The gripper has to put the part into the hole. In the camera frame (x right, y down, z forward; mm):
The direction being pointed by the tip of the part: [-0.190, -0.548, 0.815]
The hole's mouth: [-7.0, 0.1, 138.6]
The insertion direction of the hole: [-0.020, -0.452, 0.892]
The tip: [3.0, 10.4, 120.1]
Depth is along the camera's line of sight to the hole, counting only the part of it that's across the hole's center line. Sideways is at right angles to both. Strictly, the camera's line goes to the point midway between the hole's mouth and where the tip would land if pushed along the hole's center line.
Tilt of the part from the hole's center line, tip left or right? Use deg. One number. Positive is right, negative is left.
-10

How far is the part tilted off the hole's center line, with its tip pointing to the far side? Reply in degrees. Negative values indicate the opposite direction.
-7

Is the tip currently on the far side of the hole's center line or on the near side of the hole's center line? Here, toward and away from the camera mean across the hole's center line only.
Far side

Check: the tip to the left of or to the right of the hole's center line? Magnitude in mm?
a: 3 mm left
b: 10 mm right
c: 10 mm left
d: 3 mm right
b
